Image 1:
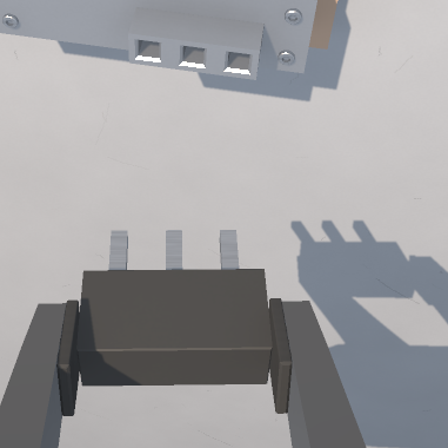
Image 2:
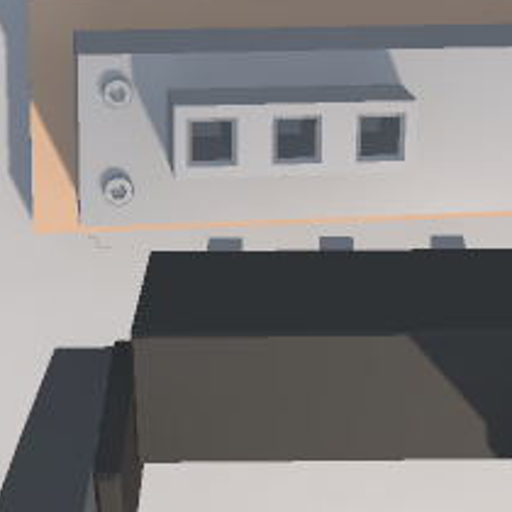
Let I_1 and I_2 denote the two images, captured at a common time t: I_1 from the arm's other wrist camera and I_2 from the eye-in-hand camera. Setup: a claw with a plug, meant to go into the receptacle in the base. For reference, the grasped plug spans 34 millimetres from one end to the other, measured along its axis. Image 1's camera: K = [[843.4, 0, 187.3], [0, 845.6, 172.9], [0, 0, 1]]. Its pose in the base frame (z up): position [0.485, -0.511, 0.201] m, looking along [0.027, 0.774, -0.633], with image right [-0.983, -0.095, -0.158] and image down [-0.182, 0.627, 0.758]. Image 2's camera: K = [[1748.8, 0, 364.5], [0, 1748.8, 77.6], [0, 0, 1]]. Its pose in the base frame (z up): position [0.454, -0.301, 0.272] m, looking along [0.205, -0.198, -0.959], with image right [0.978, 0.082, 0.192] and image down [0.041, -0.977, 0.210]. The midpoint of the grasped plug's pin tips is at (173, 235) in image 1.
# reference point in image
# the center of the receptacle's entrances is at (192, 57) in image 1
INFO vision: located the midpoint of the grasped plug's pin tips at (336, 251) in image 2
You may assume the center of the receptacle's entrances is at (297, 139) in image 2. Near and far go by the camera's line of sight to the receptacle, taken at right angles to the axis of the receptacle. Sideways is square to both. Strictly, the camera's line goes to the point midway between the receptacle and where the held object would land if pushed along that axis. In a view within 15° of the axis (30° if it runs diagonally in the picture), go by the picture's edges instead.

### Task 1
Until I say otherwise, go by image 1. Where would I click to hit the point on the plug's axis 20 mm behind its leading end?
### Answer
(174, 309)

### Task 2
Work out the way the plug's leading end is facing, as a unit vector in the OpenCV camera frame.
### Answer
[-0.02, -0.71, 0.70]

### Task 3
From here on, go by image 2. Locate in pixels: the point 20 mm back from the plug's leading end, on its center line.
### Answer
(336, 332)

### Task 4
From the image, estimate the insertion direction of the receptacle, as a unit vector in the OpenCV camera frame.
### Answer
[-0.19, -0.21, 0.96]

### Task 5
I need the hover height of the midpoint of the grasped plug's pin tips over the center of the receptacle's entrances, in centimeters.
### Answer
5.62 cm

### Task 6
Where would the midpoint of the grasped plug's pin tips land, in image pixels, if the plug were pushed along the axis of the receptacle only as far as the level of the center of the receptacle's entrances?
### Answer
(265, 128)

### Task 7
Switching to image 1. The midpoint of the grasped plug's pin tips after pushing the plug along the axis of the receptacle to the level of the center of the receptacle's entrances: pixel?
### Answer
(209, 64)

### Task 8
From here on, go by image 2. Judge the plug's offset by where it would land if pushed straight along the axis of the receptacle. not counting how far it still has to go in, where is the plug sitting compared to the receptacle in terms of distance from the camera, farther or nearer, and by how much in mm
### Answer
nearer, 3.7 mm

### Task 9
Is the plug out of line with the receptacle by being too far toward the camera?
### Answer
Yes

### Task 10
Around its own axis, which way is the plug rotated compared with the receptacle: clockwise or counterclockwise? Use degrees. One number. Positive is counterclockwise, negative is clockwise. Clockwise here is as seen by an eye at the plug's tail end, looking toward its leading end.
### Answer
2

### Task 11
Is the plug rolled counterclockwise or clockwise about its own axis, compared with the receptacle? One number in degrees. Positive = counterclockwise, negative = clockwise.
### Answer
2

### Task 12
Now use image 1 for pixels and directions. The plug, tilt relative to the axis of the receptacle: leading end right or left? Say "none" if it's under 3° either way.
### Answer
Left
